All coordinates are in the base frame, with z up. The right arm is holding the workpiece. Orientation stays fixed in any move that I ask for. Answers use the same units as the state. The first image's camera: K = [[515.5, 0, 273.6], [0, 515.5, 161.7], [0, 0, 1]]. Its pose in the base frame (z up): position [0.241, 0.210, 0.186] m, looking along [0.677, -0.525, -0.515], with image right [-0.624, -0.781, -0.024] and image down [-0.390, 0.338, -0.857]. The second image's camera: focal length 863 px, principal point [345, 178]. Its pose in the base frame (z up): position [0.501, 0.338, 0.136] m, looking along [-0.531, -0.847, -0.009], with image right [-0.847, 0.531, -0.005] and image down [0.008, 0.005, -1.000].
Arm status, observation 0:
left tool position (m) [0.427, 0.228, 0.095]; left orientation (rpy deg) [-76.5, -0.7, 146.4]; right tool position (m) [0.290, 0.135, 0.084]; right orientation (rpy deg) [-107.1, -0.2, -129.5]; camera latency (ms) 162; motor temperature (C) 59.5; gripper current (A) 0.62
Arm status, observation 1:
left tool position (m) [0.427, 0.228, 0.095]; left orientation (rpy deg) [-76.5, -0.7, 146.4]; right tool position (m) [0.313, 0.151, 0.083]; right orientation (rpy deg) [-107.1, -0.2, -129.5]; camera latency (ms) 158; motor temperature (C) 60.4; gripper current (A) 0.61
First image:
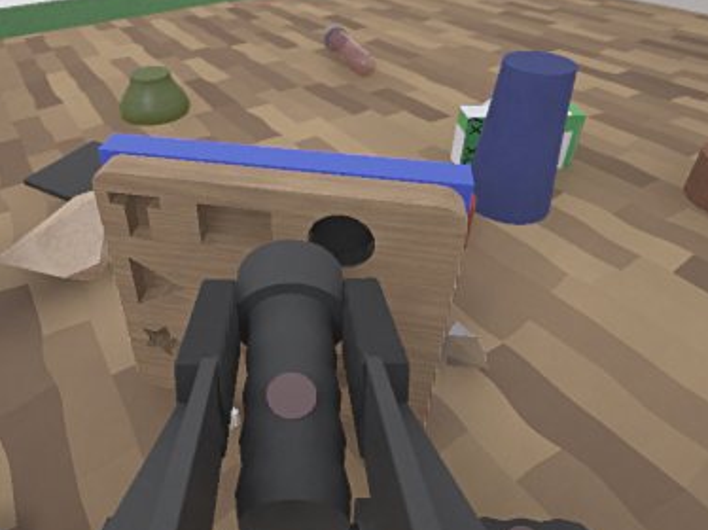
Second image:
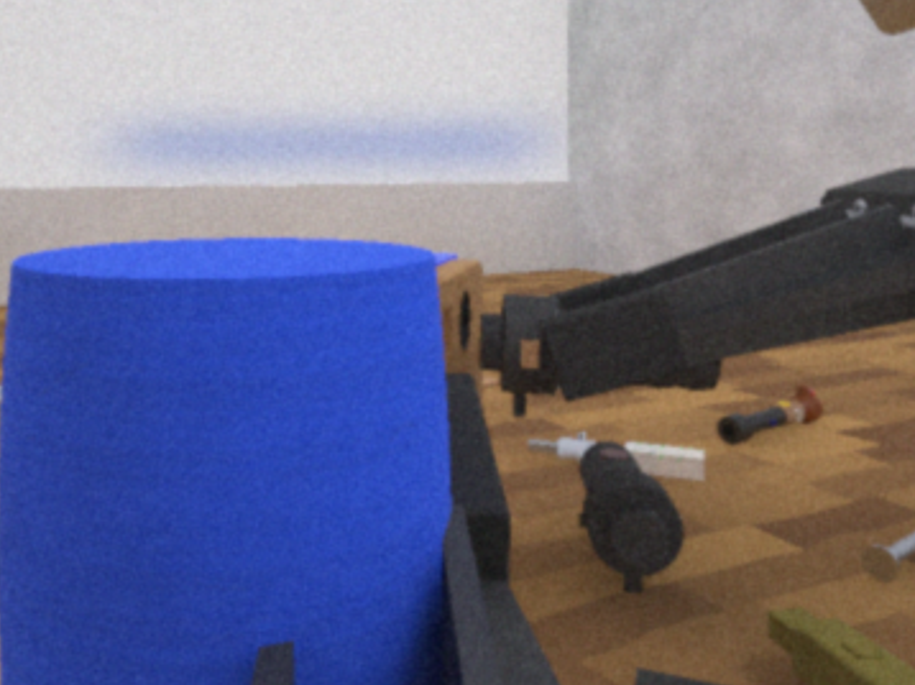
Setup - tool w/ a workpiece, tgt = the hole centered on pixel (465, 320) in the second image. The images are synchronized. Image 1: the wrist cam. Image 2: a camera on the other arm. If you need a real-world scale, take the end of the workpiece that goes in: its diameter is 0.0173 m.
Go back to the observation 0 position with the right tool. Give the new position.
[0.290, 0.135, 0.084]

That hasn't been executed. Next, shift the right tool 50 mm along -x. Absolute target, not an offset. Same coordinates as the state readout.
[0.263, 0.151, 0.083]
